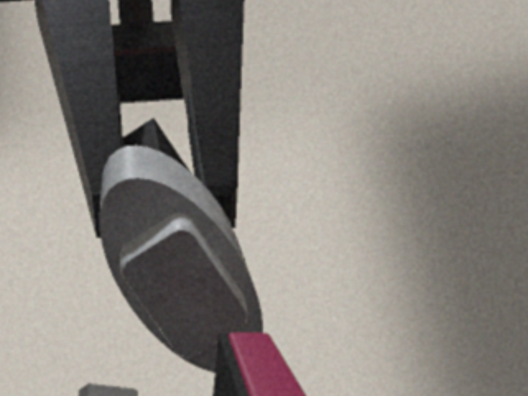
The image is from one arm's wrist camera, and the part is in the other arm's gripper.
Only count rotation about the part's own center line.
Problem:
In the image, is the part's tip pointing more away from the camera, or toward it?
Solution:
Toward
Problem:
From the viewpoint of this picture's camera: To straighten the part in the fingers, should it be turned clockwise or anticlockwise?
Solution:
Clockwise
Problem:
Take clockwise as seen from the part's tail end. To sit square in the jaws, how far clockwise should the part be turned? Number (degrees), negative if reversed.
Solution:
-30
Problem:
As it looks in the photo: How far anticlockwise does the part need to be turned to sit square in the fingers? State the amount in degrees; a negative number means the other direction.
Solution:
-30
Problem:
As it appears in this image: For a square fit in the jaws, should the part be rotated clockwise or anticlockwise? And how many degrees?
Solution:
Clockwise, 30 degrees
